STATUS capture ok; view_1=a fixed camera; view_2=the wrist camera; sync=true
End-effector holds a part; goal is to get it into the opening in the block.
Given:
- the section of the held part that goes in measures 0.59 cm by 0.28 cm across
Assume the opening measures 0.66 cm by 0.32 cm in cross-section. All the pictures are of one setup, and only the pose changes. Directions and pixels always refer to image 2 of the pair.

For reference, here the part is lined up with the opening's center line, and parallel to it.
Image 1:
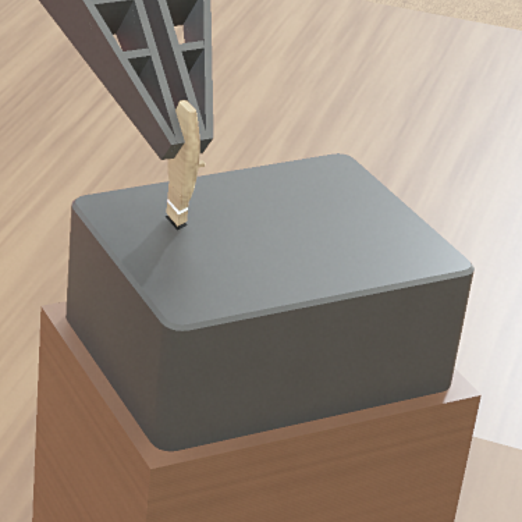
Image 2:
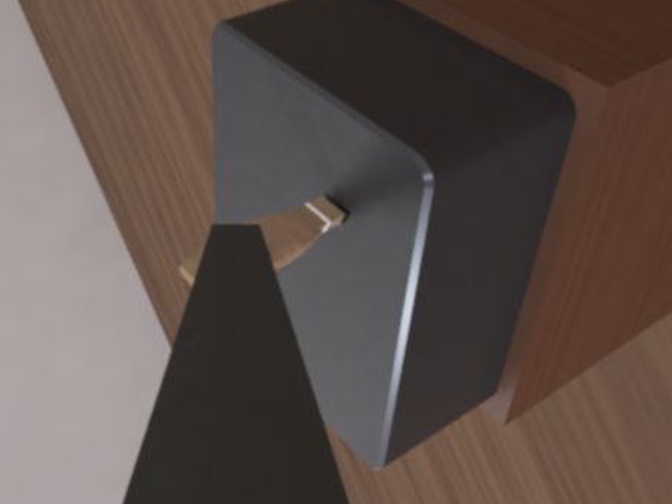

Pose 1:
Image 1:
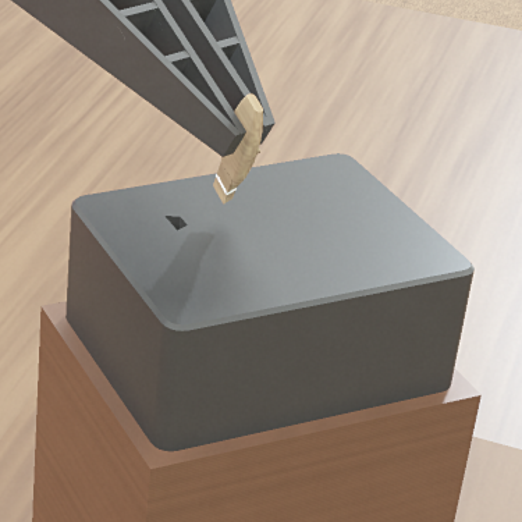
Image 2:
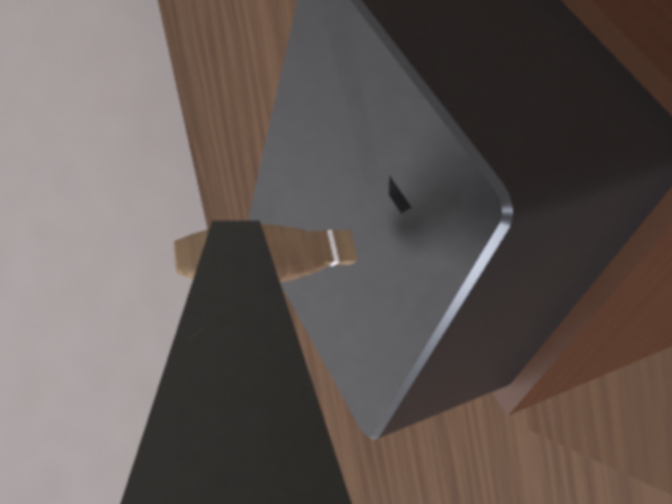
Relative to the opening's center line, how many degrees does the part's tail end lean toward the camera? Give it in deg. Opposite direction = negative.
-10
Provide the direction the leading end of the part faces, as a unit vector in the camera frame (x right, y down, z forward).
[0.99, -0.04, 0.16]

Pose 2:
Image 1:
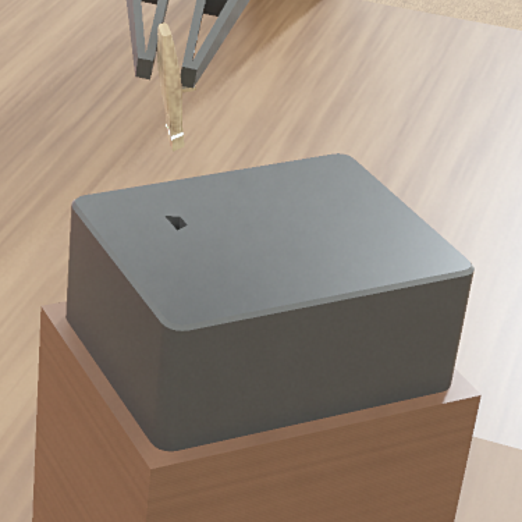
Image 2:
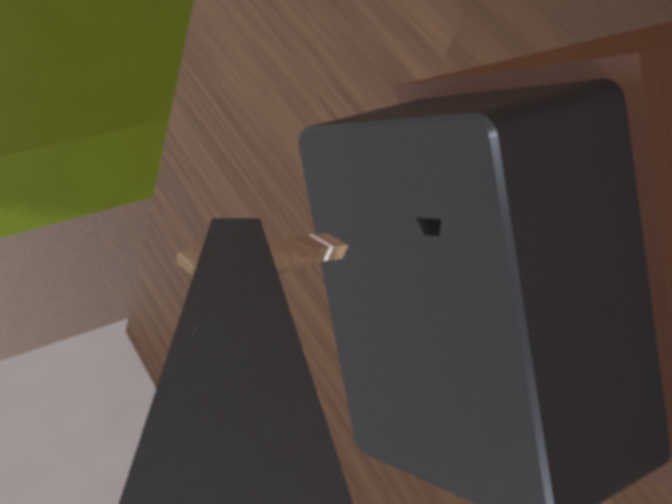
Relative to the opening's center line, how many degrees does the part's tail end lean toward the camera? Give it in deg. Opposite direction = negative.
3
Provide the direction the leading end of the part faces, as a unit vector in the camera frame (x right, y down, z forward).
[0.87, -0.07, 0.48]

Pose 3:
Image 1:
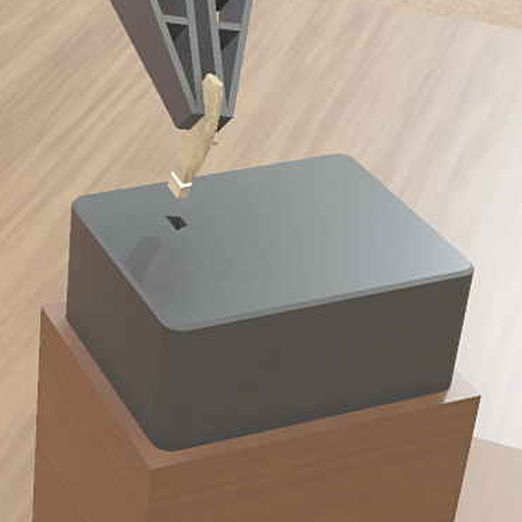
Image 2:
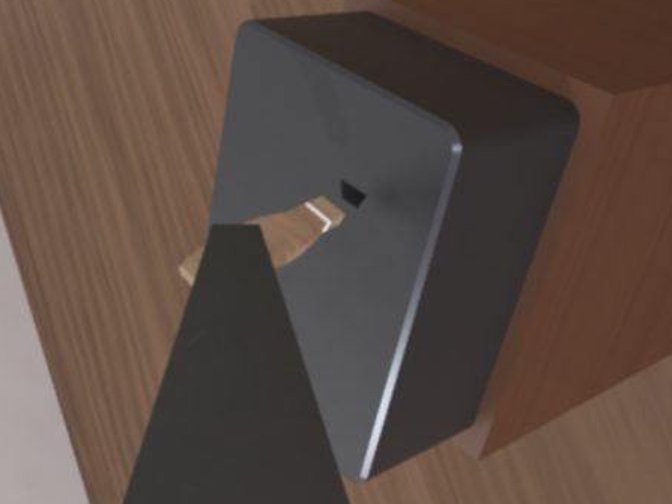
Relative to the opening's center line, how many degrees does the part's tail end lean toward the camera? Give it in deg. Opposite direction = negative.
-9
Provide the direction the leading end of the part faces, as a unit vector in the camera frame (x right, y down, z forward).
[0.82, -0.36, 0.44]

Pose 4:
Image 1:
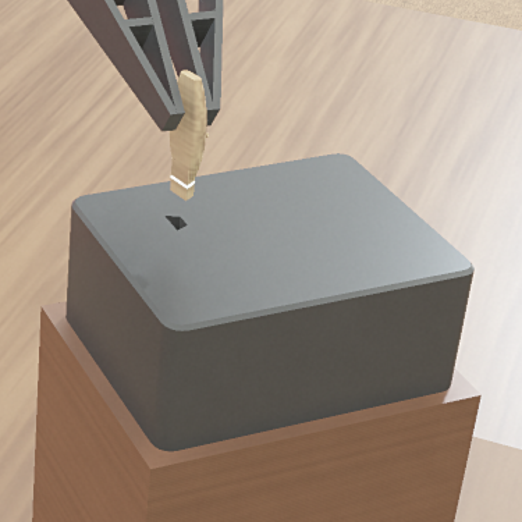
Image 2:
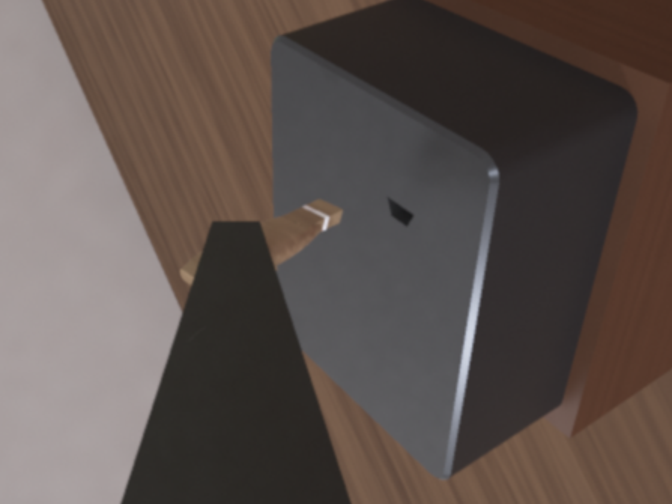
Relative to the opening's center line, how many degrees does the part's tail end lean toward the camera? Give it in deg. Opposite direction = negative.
2
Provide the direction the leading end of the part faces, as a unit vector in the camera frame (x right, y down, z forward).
[0.81, -0.37, 0.46]
